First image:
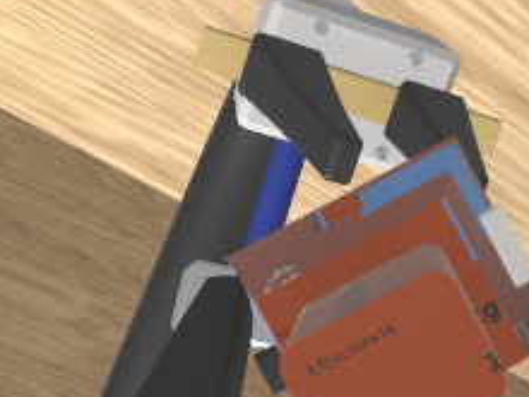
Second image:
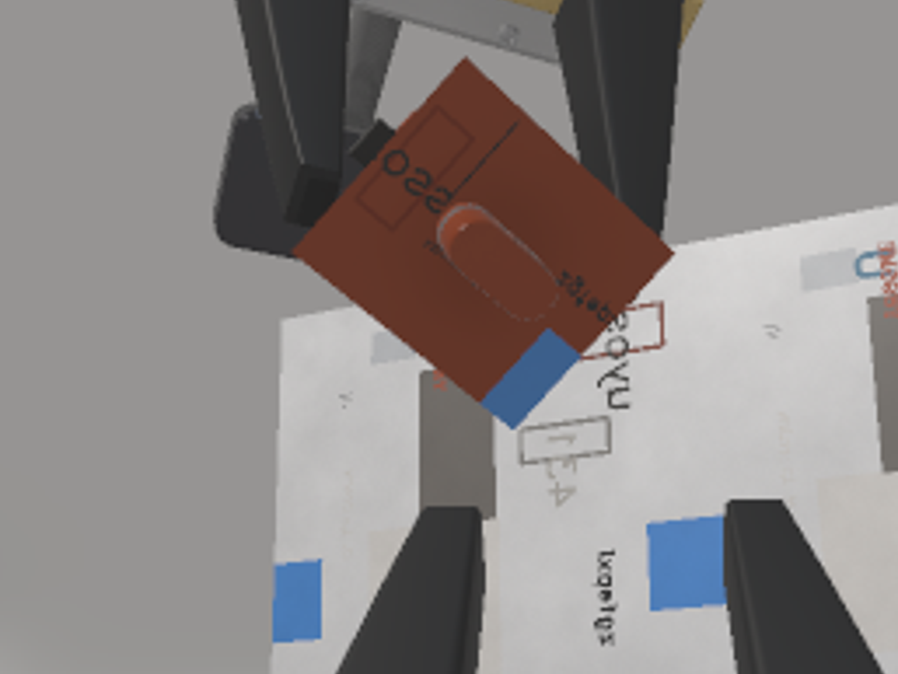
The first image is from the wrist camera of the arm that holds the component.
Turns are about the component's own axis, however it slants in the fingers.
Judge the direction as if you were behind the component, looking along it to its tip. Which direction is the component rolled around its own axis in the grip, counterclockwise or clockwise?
Counterclockwise

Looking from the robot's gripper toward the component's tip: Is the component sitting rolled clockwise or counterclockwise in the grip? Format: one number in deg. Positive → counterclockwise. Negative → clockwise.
+27
